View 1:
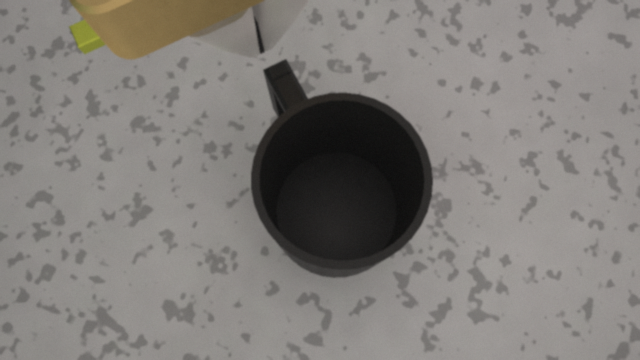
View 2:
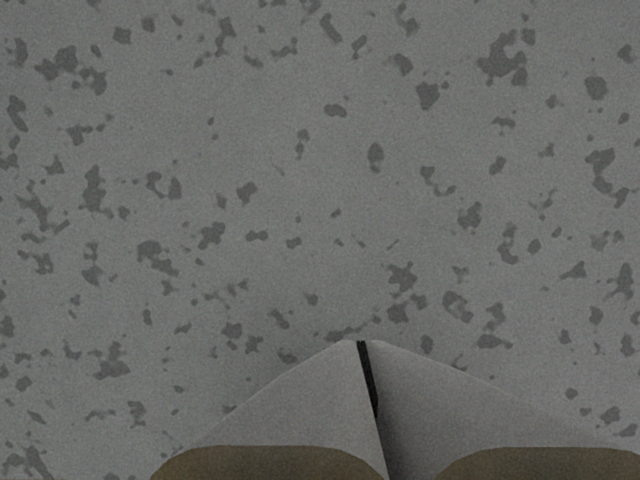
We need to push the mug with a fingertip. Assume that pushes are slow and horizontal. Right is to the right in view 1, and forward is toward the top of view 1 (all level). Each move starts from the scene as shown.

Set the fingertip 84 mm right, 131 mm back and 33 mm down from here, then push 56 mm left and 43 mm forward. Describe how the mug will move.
It slides, and turns clockwise by about 25° (seen from above).

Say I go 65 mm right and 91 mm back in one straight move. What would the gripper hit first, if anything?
The mug

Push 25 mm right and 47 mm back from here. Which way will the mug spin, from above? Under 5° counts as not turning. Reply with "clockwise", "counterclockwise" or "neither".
neither

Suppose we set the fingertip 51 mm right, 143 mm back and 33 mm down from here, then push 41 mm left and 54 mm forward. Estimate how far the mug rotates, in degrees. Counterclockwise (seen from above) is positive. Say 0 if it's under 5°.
-20
